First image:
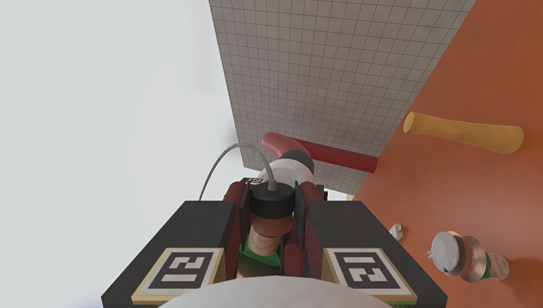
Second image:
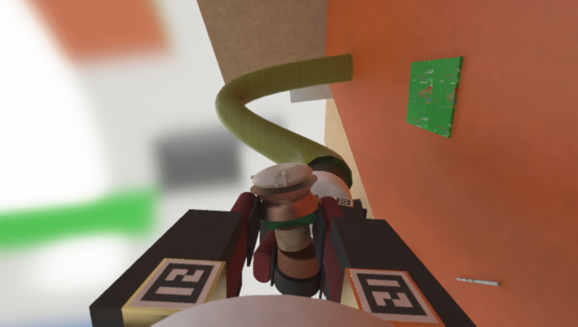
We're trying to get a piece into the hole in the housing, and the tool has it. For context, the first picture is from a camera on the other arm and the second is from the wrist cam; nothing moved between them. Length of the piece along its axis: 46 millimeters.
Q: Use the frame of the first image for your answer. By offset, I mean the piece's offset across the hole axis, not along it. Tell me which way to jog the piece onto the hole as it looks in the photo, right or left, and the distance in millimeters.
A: Right, 3 millimeters
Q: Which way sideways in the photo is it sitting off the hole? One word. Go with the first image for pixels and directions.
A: left
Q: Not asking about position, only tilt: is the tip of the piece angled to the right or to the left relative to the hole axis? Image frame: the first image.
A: Right
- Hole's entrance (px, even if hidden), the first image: [272, 224]
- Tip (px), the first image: [267, 227]
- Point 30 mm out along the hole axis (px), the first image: [271, 265]
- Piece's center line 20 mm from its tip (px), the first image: [260, 253]
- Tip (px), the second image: [294, 242]
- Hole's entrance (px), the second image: [299, 246]
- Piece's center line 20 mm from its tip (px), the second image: [288, 210]
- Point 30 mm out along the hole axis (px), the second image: [303, 198]
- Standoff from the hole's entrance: 2 mm
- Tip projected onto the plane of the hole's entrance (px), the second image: [294, 245]
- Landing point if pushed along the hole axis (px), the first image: [267, 224]
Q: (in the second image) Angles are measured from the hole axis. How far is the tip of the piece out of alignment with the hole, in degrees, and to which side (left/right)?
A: 13 degrees, right
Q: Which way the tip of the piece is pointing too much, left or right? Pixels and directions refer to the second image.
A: It points too much to the right.
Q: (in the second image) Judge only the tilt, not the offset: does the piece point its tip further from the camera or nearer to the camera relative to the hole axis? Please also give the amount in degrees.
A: 0 degrees
